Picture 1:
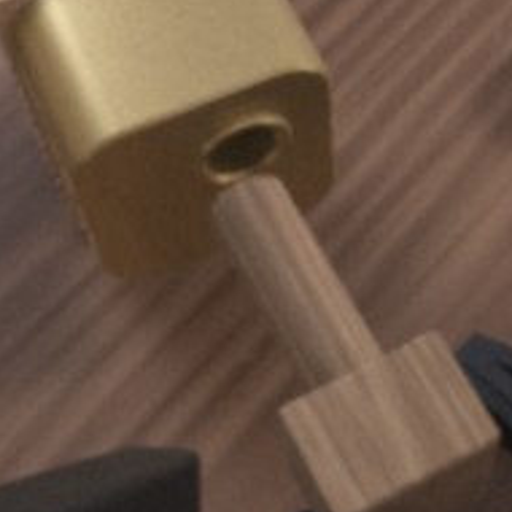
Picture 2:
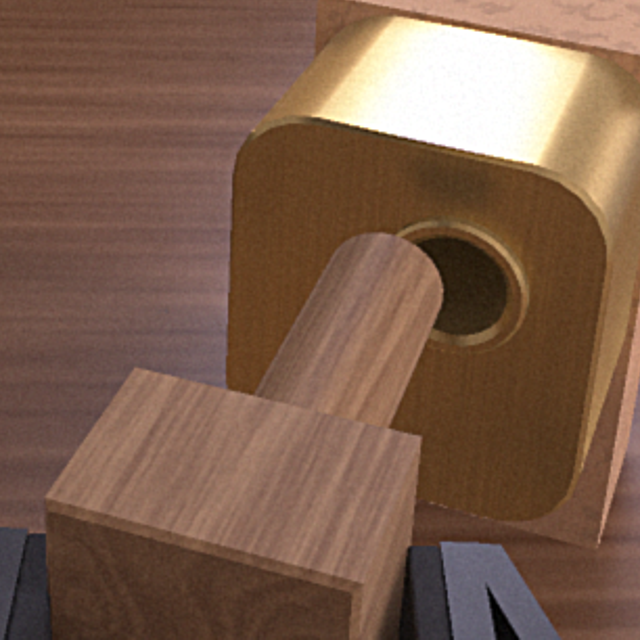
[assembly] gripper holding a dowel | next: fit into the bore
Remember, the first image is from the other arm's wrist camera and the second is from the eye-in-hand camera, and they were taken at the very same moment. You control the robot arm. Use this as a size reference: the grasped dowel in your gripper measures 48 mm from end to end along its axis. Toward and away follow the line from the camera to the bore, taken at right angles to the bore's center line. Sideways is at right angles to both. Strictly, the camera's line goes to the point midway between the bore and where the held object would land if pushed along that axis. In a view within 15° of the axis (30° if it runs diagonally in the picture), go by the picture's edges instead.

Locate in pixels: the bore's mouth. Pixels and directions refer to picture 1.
[244, 154]
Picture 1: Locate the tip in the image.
[244, 198]
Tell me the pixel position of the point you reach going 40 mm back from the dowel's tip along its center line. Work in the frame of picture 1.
[386, 449]
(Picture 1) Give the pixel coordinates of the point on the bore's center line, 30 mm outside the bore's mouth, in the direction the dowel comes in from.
[333, 328]
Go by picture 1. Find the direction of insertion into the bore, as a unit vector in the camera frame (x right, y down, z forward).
[-0.45, -0.78, 0.43]
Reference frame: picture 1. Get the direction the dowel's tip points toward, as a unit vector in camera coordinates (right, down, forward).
[-0.49, -0.77, 0.42]
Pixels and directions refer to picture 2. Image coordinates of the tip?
[386, 281]
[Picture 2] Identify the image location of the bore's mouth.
[450, 290]
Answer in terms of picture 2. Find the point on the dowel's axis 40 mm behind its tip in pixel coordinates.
[237, 581]
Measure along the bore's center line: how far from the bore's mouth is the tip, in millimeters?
10.0 mm
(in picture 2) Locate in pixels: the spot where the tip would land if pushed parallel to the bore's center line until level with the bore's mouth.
[417, 228]
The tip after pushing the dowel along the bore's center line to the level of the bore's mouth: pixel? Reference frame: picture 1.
[215, 141]
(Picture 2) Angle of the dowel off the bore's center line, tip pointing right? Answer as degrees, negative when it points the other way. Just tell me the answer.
-2
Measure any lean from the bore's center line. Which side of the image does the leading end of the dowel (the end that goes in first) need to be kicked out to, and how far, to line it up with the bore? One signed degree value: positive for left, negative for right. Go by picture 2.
-2°
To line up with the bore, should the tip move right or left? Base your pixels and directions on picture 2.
right
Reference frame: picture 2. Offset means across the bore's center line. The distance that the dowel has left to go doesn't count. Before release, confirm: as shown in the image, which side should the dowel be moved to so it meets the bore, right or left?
Right
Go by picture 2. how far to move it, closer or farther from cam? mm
farther, 4.5 mm
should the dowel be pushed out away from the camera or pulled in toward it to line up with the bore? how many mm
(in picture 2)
pushed out away from the camera, 4.5 mm
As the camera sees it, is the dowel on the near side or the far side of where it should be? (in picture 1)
the near side
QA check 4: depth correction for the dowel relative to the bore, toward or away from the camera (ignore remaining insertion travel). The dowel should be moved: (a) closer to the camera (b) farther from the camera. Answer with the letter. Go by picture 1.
b
